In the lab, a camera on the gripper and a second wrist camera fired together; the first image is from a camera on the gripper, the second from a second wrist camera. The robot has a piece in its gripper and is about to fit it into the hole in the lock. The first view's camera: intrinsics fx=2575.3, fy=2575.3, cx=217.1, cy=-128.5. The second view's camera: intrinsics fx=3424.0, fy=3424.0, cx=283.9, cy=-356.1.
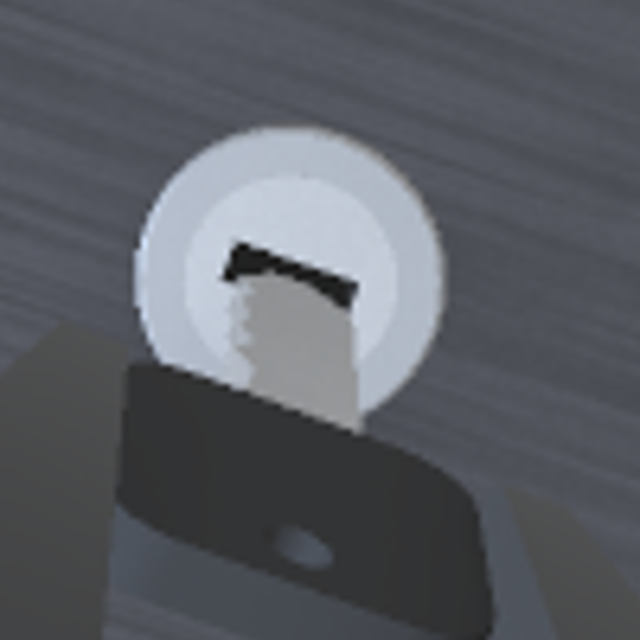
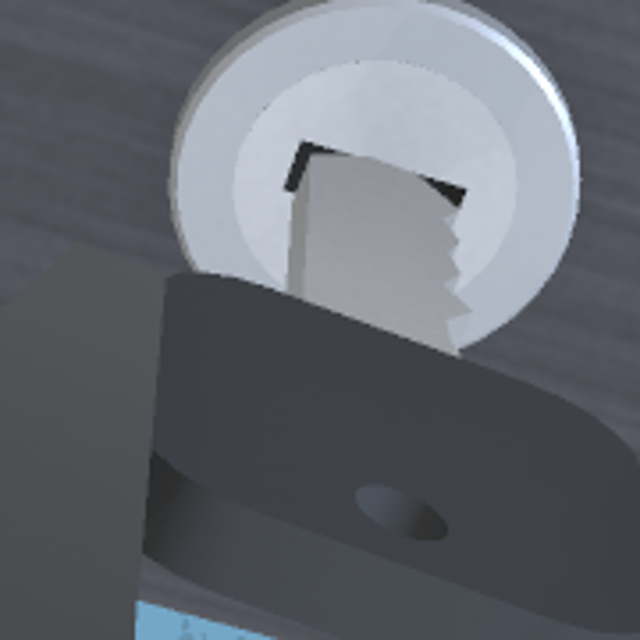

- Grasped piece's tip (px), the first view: (284,296)
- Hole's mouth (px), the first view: (290,281)
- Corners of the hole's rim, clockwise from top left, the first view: (234,239), (360,283), (345,324), (220,280)
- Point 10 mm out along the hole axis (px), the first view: (285,316)
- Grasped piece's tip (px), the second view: (382,188)
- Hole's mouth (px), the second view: (375,189)
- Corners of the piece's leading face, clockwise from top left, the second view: (368,155), (415,173), (396,220), (349,202)
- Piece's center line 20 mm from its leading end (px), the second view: (383,338)
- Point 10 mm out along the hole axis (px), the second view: (382,282)
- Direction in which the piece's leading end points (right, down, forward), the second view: [0.03, -0.19, 0.98]
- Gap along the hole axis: 1 mm
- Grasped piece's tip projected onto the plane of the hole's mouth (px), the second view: (381,176)
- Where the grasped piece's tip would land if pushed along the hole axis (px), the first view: (285,292)
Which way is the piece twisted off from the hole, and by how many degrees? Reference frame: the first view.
Clockwise, 3°
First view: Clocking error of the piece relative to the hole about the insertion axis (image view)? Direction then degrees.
CW 3 deg
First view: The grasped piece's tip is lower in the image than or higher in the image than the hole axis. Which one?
Lower
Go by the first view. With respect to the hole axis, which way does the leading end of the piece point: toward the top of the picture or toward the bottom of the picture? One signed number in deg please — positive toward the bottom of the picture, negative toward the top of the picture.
-7
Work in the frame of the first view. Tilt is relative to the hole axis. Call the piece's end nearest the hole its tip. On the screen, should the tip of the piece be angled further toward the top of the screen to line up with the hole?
No
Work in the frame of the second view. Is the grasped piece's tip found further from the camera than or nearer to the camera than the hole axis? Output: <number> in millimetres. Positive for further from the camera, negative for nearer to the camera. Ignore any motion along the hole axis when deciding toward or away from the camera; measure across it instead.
-1
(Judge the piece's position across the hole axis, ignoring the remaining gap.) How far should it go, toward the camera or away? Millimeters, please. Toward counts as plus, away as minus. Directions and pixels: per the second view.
-1 mm
